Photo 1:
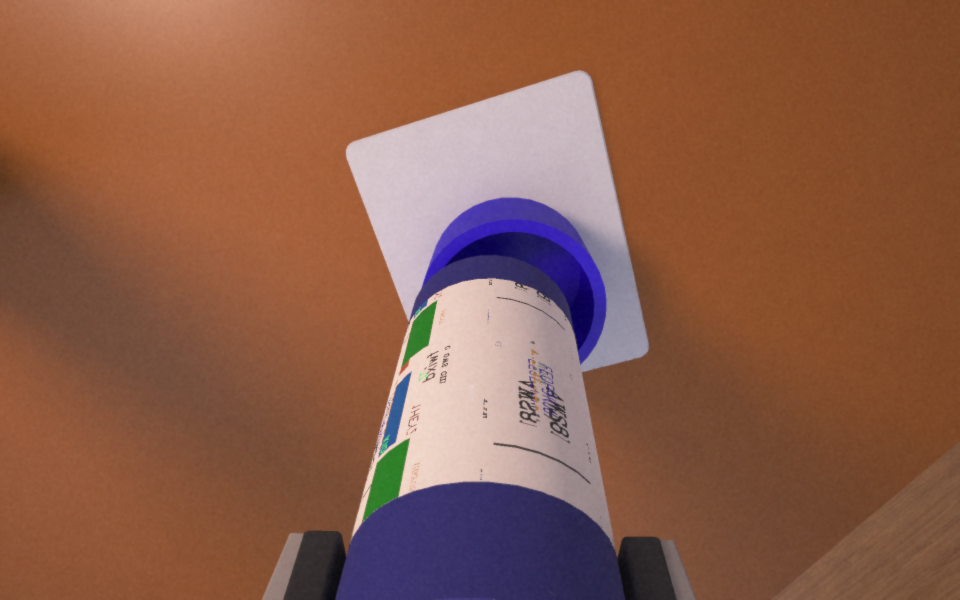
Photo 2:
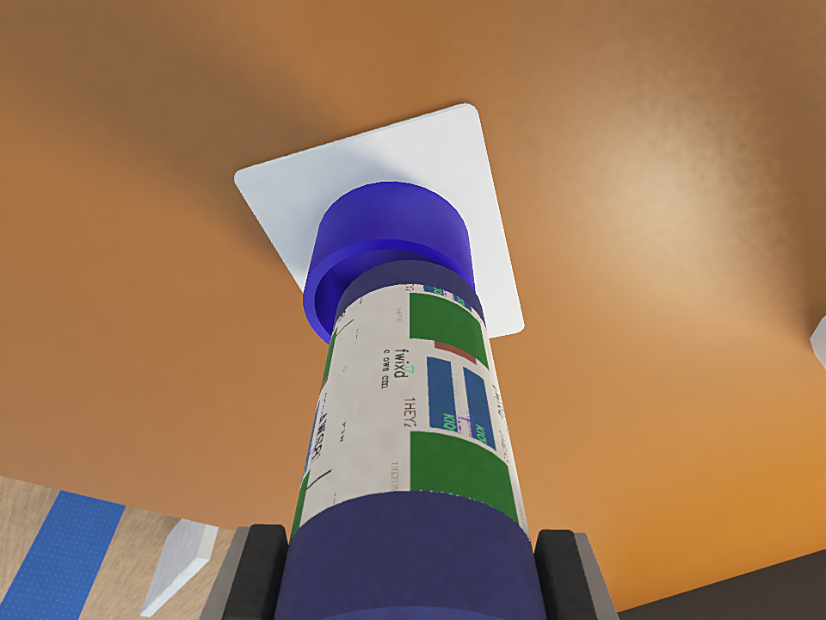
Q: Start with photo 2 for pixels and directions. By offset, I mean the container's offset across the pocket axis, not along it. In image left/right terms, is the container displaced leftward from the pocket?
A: No

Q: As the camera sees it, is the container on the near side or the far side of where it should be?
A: the near side

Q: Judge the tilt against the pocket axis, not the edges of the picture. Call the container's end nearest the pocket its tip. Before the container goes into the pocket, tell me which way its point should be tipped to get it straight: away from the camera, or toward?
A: Toward

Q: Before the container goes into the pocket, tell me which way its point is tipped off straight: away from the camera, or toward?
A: Away

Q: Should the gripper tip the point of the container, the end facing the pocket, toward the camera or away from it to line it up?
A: Toward the camera
